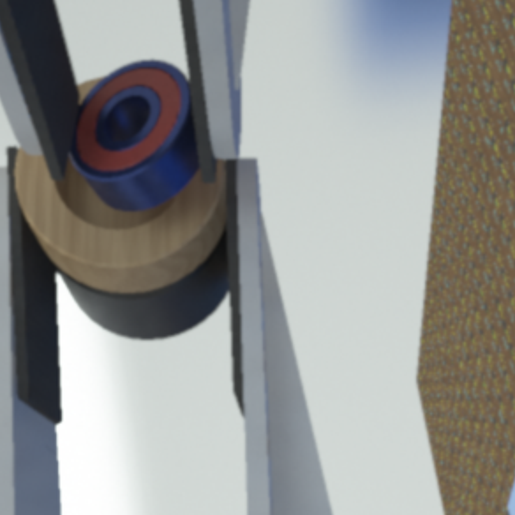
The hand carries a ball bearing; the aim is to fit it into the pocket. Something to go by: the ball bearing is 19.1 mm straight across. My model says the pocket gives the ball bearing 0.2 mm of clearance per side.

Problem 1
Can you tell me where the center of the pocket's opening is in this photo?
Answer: (119, 167)
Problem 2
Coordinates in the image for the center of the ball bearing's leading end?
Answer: (149, 152)
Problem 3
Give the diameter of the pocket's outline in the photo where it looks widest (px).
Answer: 133 px
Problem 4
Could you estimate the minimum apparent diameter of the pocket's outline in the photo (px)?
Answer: 121 px
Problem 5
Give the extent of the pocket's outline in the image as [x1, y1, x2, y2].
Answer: [53, 107, 185, 229]
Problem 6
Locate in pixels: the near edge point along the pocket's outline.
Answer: (137, 226)
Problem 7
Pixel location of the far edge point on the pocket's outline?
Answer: (101, 110)
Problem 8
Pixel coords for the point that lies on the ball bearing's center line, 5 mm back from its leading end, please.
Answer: (130, 124)
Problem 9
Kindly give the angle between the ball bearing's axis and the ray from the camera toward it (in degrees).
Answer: 52°
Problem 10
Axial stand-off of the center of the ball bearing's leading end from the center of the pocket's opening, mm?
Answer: 3 mm
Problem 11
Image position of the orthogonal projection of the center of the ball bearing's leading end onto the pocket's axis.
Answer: (113, 151)
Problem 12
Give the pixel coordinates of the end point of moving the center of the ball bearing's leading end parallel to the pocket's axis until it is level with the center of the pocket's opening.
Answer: (153, 168)
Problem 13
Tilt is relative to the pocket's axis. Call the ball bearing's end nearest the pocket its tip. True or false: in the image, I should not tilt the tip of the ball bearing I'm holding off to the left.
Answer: False
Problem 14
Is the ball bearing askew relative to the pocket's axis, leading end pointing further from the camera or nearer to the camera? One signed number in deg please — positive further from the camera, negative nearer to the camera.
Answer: -11
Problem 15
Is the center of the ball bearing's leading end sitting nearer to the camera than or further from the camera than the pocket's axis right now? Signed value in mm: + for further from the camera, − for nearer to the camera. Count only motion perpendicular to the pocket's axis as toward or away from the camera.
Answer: -2
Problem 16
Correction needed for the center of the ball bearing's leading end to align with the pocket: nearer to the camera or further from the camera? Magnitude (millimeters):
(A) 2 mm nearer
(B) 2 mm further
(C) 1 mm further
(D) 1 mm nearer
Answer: B
